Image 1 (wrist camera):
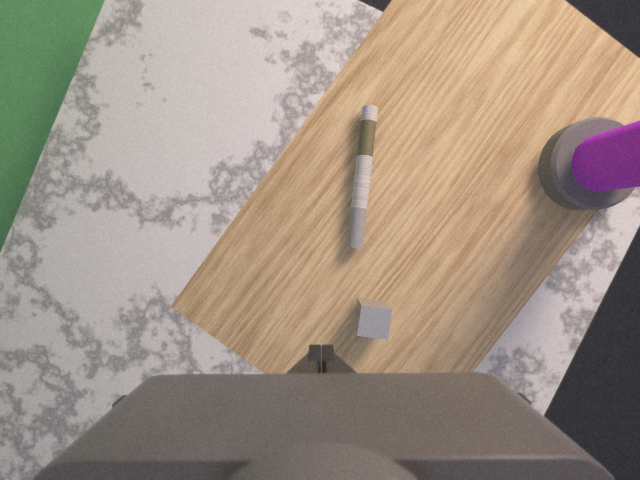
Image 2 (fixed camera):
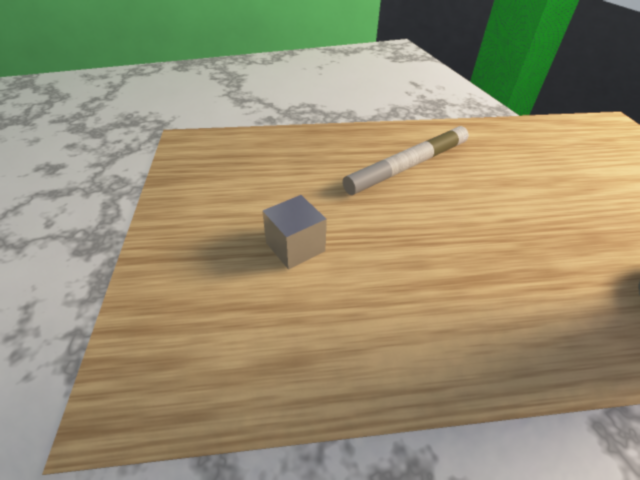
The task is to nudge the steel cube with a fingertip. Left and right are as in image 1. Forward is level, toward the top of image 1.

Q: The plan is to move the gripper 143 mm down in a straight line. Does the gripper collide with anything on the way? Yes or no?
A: No
